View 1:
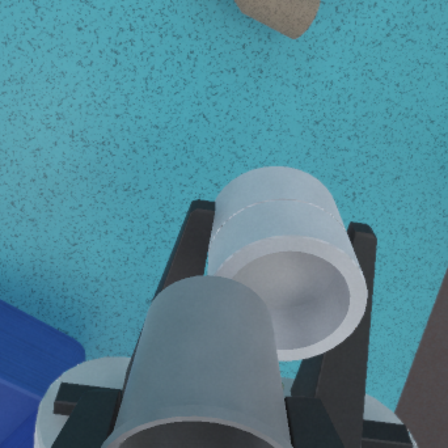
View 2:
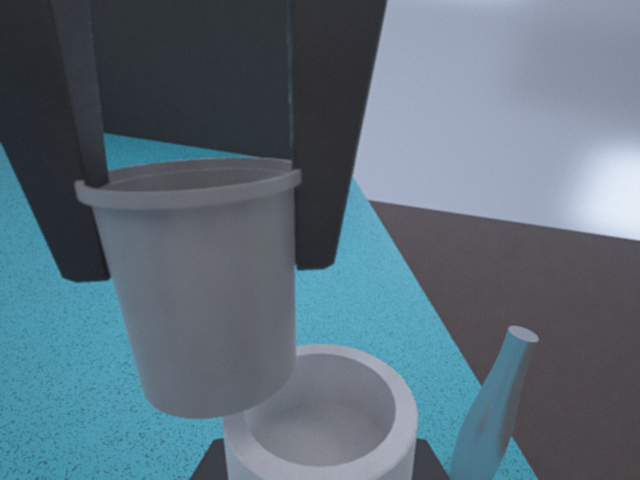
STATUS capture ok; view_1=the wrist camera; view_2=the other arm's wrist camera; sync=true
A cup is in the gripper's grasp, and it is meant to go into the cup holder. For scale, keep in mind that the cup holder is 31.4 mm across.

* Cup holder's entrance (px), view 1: [286, 302]
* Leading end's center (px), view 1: [209, 328]
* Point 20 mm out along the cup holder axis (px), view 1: [297, 368]
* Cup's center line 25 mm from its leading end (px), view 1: [202, 424]
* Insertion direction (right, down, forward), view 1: [0.01, -0.40, 0.92]
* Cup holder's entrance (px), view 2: [320, 400]
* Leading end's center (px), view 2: [222, 363]
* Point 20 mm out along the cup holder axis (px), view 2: [320, 317]
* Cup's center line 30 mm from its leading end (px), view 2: [202, 216]
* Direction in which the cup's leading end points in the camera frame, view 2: [0.03, 0.95, 0.32]
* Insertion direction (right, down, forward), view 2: [0.00, 0.94, 0.35]
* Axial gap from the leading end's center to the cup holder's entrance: 10.4 mm
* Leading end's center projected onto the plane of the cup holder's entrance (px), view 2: [226, 404]
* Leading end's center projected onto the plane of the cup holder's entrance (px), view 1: [209, 296]
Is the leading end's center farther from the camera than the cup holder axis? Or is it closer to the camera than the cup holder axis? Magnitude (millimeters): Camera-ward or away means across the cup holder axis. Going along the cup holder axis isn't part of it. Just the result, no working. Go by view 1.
Closer, 3.3 mm
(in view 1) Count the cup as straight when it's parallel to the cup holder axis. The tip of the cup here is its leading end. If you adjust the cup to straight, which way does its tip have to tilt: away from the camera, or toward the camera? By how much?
Toward the camera, 2 degrees
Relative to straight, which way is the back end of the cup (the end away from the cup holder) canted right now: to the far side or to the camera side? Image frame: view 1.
Camera side
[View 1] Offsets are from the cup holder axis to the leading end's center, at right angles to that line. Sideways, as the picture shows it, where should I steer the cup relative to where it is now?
Further right
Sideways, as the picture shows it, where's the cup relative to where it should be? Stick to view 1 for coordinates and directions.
Too far left
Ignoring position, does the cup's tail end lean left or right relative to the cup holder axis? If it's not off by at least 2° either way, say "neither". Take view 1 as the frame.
neither
